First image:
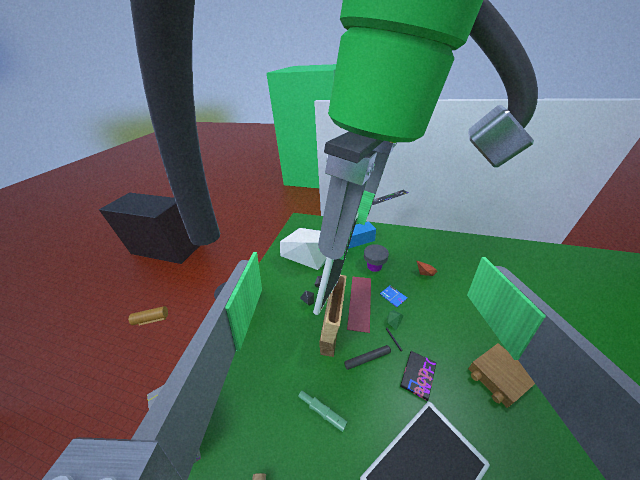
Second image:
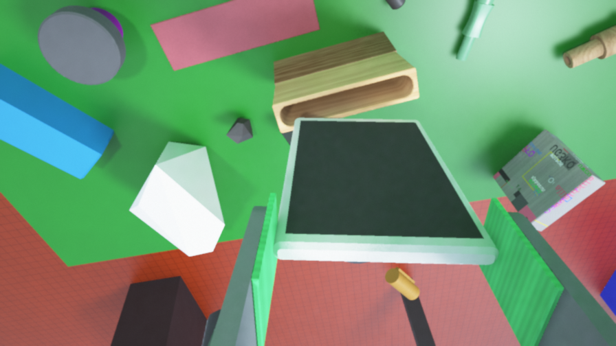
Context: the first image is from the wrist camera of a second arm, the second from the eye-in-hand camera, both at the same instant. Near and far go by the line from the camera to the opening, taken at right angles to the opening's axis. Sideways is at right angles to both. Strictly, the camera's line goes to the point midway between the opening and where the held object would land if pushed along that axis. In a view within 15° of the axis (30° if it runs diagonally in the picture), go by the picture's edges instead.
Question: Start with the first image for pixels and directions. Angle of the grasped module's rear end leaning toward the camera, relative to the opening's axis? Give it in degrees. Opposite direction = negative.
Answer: -4

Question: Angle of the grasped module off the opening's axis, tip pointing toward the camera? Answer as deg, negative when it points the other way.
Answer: 4

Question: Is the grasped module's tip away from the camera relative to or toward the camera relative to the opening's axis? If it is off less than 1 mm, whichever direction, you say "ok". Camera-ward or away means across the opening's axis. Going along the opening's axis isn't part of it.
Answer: toward

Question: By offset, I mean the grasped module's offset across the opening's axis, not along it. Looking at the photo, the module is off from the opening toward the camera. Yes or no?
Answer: Yes

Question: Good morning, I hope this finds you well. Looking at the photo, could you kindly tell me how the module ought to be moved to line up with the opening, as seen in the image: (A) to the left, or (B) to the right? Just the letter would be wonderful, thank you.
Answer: B

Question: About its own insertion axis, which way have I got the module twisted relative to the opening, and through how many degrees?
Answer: Clockwise, through 15 degrees.

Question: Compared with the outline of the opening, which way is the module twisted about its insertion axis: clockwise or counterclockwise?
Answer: It's twisted clockwise.

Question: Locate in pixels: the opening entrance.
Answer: (337, 296)

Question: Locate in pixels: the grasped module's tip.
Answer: (326, 295)

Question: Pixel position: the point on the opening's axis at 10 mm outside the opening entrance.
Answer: (338, 291)

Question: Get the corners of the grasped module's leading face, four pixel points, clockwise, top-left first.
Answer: (334, 279), (337, 280), (317, 314), (314, 313)

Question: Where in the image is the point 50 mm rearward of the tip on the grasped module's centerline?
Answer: (335, 263)

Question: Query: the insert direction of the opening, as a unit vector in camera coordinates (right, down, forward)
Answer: [-0.14, 0.75, 0.65]

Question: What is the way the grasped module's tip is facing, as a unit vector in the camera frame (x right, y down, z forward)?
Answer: [-0.16, 0.78, 0.60]

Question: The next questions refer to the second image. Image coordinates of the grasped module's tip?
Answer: (356, 123)

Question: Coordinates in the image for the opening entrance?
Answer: (345, 101)

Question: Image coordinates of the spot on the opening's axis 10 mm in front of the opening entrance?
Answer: (348, 108)

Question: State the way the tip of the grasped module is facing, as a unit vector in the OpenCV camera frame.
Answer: [0.03, -0.48, 0.88]

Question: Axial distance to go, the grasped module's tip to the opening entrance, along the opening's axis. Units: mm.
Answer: 2.1 mm

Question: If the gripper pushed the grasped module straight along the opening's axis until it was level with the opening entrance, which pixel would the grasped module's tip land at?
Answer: (355, 122)

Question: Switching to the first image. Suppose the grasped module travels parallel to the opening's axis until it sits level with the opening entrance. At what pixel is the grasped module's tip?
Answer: (326, 296)

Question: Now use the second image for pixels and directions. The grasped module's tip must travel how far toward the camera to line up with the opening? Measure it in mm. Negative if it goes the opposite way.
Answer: 12.3

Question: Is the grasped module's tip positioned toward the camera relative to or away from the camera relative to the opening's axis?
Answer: away
